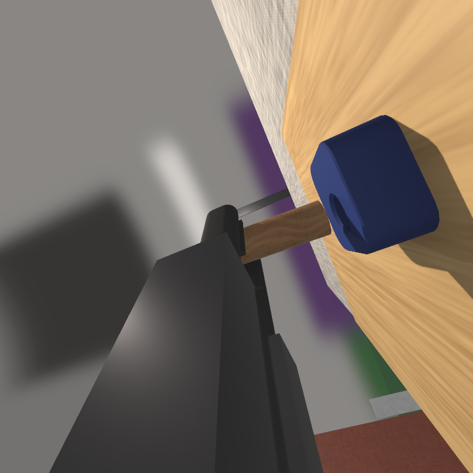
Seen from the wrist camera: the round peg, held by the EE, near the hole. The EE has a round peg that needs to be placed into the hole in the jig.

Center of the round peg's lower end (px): [323, 217]
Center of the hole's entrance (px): [339, 214]
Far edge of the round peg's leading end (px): [320, 218]
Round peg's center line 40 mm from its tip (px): [250, 243]
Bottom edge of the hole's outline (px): [346, 232]
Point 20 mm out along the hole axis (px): [300, 229]
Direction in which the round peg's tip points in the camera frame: [0.93, -0.34, -0.16]
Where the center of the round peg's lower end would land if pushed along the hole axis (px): [336, 212]
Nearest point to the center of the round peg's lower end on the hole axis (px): [325, 219]
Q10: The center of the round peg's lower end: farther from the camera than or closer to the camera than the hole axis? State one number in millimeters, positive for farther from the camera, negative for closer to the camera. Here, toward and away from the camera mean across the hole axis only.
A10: 2.5
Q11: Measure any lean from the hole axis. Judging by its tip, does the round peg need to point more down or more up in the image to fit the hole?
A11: up
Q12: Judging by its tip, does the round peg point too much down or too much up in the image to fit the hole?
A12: down
